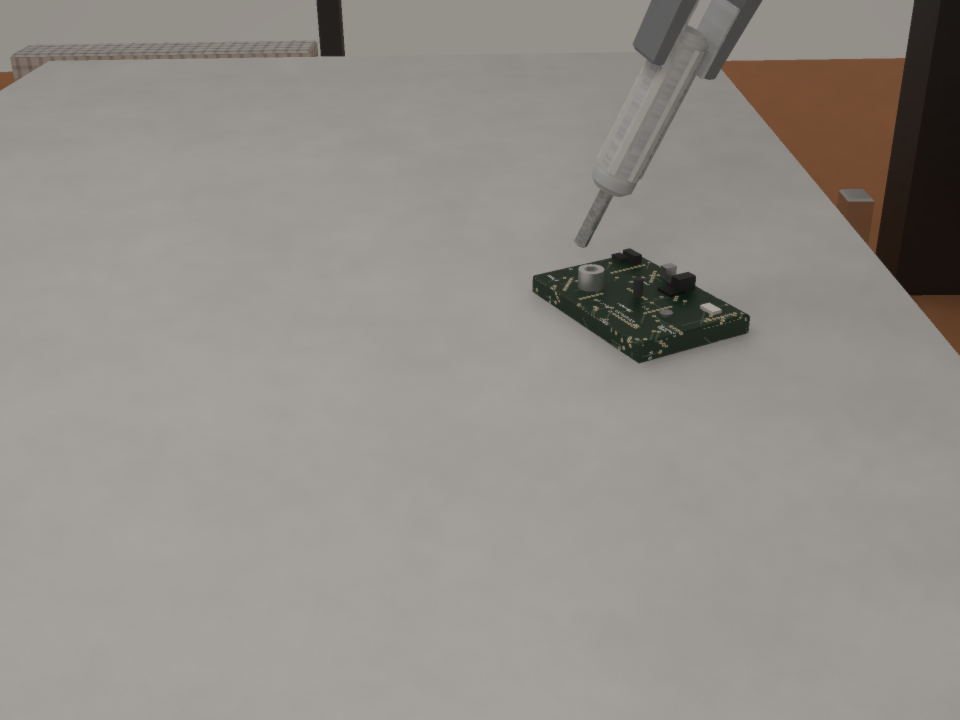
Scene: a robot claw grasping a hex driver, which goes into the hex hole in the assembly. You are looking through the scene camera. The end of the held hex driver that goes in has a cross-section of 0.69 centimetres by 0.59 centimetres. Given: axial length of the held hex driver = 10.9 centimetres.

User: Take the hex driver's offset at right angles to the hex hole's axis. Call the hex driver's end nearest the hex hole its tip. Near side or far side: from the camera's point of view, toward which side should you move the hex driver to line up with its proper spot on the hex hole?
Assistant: Far side

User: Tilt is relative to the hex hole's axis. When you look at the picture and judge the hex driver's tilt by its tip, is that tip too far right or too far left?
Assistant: The tip is too far left.

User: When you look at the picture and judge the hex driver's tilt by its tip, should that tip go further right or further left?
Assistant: The tip should go further right.

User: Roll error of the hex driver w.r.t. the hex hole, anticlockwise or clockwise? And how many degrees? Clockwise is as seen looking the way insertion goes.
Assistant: Unclear from this view: probably between 17° clockwise and 16° anticlockwise. I'd look again from closer, or from another side.

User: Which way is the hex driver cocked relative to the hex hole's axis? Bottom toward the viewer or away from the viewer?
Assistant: Away
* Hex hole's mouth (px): [591, 269]
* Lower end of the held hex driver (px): [580, 244]
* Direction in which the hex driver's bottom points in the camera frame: [-0.39, 0.79, 0.48]
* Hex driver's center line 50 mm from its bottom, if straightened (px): [582, 141]
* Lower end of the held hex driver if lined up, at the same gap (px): [592, 239]
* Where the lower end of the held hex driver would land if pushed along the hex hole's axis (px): [579, 274]
